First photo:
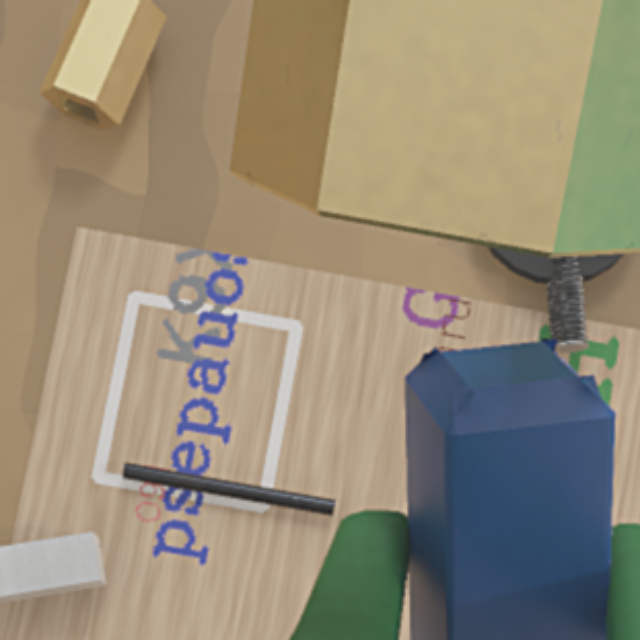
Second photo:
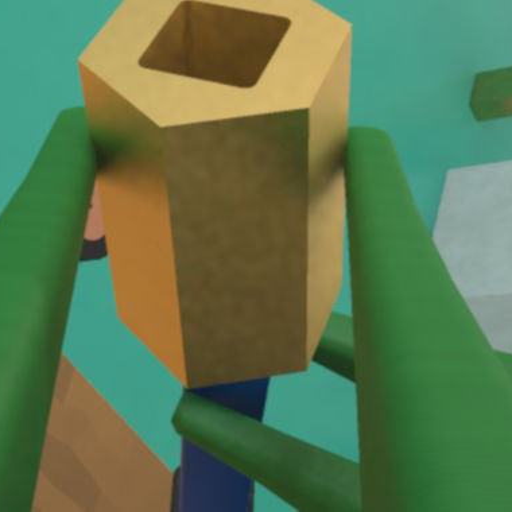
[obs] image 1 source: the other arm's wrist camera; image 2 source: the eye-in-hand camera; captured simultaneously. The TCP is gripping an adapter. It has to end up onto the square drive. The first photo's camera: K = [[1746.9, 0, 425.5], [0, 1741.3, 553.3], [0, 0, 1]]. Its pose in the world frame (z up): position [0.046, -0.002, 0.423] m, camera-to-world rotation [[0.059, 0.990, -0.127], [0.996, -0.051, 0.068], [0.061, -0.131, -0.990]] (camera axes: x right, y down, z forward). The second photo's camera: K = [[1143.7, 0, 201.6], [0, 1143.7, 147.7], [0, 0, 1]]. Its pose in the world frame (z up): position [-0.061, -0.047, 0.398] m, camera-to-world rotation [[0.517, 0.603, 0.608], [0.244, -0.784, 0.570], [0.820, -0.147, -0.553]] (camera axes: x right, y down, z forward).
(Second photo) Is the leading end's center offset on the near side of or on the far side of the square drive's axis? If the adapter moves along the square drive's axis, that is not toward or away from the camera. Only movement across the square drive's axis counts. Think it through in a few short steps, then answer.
The second photo: leading end at (230, 303), square drive at (231, 311)
The first photo: leading end at (440, 214), square drive at (507, 363)
Let g be the gap along the axis, d the offset away from the second photo's camera, and s the offset to the right in the second photo
s ≈ -0.2 mm
In the second photo it looks 0.8 mm out along the axis: 0.46 g + 0.89 d = 0.8
In the first photo it looks 7.7 mm out along the axis: 0.94 g + 0.09 d - 0.33 s = 7.7
Solving: g = 8.5 mm, d = -3.5 mm
Answer: Near side
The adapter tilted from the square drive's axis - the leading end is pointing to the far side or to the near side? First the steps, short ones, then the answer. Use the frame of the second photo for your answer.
If it were straight, the adapter would be seen about 28° from end-on
It's seen about 41° from end-on
Its tail end leans 41 - 28 = 13° to the far side, so its leading end points to the near side
Answer: Near side
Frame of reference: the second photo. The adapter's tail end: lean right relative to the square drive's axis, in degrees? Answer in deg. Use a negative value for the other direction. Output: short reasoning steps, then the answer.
Leading end at (230, 303)
30 mm back along its center line: (216, 58)
If it were straight, that would be at (248, 119)
The difference has a component of 39.1 px left
At about 12.69 px/mm, that's 39.1 / 12.69 = 3.1 mm
Its tail end leans asin(3.1 / 30) = 6° that way, so its leading end points right
Answer: -6
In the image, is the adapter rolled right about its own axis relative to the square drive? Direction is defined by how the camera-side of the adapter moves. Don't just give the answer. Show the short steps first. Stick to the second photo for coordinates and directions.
Across its leading end, its midline runs from (141, 279) to (324, 329)
Matched to the square drive, that would run from (133, 301) to (329, 305)
So it's rolled about 18° left
Answer: No
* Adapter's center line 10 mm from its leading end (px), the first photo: (475, 15)
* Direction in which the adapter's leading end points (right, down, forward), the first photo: [-0.17, 0.94, 0.30]
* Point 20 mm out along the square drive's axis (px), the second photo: (242, 209)
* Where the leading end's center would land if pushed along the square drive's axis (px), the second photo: (226, 342)
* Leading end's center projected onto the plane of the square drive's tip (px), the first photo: (442, 368)
